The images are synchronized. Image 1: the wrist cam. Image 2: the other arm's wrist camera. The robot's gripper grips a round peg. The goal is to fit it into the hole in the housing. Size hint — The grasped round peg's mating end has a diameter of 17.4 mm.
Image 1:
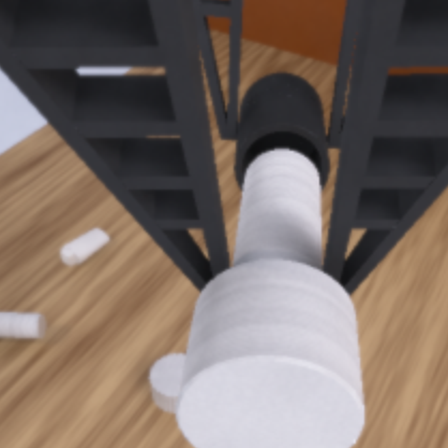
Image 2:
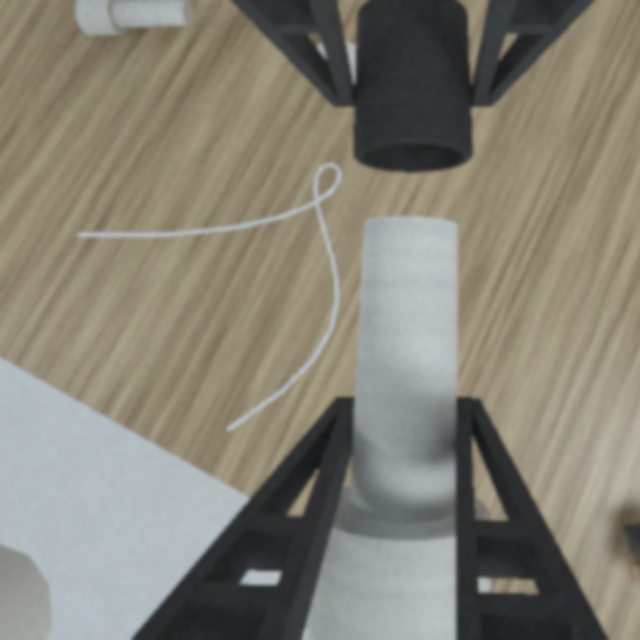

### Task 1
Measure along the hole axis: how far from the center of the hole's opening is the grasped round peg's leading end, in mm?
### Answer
13.9 mm

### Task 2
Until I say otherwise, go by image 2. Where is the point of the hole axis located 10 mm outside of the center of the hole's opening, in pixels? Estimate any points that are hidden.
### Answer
(413, 207)

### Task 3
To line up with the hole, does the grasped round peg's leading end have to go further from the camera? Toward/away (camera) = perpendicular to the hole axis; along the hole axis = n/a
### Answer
Yes

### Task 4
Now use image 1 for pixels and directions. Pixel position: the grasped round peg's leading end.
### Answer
(282, 185)

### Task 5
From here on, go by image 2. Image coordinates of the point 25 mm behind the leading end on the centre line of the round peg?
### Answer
(406, 367)

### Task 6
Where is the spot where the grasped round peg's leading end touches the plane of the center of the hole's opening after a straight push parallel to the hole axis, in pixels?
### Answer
(410, 153)

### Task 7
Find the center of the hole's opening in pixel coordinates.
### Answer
(413, 158)

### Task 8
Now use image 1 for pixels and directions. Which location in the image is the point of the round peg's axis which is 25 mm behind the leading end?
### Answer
(278, 250)

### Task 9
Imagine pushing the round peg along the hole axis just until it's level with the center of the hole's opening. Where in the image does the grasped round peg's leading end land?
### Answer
(281, 155)

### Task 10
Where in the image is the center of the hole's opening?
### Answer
(282, 170)

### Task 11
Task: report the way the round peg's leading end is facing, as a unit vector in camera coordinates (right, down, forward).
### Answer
[0.04, -0.71, 0.70]

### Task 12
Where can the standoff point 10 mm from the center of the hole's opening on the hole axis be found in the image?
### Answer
(282, 191)

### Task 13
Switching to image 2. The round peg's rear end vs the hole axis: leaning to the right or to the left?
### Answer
Left

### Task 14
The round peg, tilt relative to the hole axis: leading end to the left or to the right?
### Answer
Right

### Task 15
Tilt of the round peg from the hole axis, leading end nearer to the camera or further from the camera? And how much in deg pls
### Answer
0 deg

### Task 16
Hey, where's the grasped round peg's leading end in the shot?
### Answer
(411, 224)
